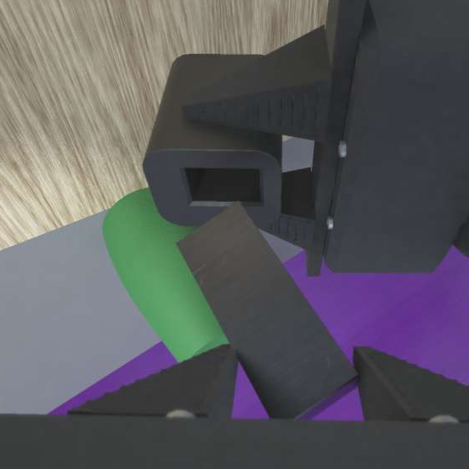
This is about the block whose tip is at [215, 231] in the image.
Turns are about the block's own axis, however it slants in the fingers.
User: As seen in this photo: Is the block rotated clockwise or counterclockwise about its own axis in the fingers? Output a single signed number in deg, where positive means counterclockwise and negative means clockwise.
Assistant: 18
